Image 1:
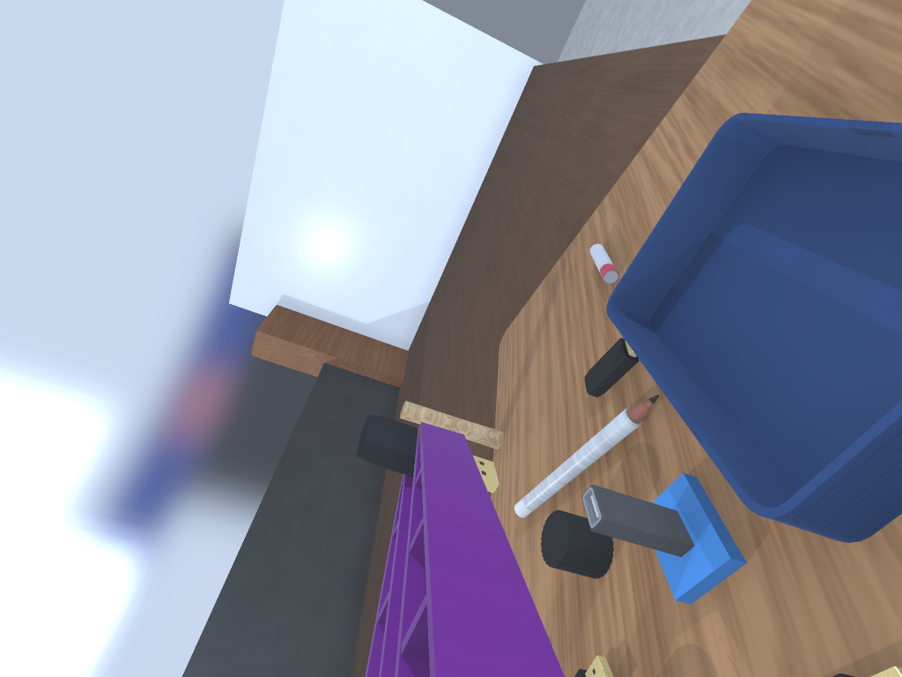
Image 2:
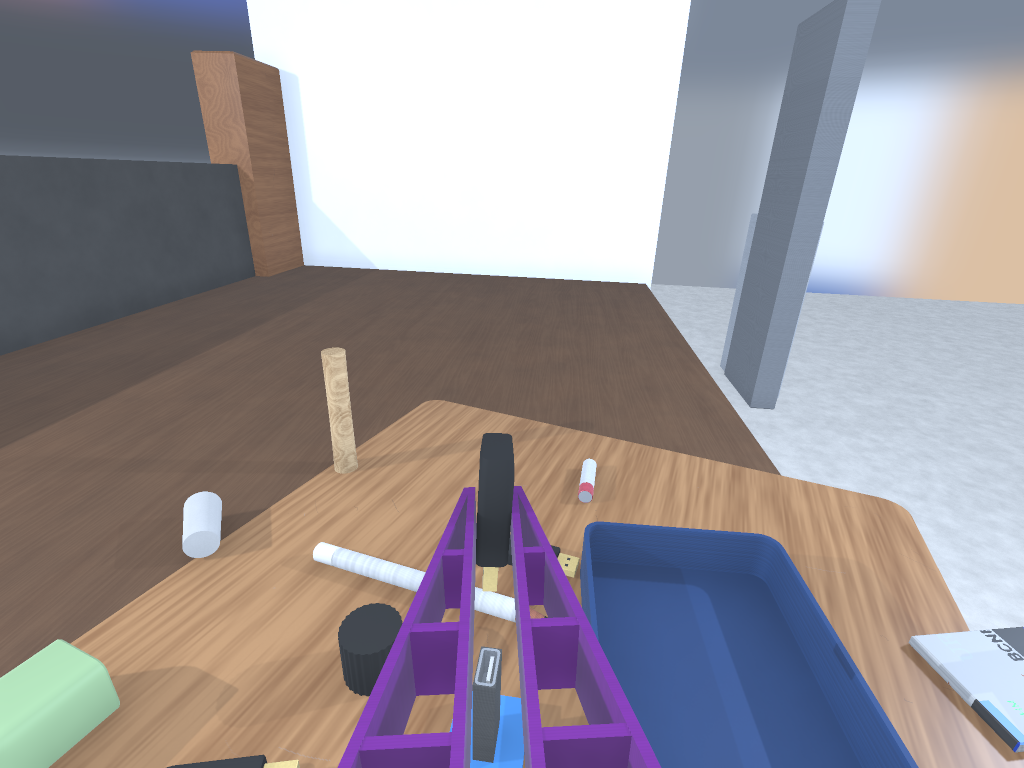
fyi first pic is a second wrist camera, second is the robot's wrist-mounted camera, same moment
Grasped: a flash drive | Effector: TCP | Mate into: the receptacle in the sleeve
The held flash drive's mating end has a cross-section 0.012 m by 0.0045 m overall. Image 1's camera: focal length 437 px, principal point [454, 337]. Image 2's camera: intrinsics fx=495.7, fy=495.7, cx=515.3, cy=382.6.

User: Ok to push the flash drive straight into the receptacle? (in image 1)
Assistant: No. Roll the flash drive 10° clockwise, as seen from its rear end. Then guide it straight in.
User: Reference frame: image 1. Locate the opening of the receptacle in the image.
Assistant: [591, 506]
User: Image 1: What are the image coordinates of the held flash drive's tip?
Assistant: [494, 477]
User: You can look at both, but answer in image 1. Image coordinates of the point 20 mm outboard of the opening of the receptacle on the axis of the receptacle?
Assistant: [545, 493]
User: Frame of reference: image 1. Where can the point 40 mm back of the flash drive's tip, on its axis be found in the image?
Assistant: [390, 443]
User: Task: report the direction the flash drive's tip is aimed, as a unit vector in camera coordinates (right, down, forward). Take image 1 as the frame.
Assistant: [0.91, 0.36, 0.23]
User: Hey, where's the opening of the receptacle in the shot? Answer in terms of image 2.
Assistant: [487, 666]
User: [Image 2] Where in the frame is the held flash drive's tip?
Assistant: [489, 577]
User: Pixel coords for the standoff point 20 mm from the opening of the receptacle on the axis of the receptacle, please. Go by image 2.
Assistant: [488, 625]
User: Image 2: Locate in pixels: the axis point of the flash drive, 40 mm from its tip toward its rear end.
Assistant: [496, 474]
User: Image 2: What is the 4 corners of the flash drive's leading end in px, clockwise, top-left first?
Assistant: [482, 564], [496, 564], [496, 592], [482, 592]
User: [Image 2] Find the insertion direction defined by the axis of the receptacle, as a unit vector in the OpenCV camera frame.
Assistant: [-0.03, 0.92, 0.39]
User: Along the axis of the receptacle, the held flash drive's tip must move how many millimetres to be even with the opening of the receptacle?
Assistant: 41 mm
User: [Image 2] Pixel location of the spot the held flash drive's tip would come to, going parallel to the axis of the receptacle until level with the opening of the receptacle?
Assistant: [487, 666]
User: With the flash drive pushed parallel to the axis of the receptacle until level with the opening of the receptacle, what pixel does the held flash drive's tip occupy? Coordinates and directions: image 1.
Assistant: [591, 506]
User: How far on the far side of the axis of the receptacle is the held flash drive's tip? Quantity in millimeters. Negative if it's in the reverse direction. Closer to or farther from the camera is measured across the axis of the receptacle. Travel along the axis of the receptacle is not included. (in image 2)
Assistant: 0
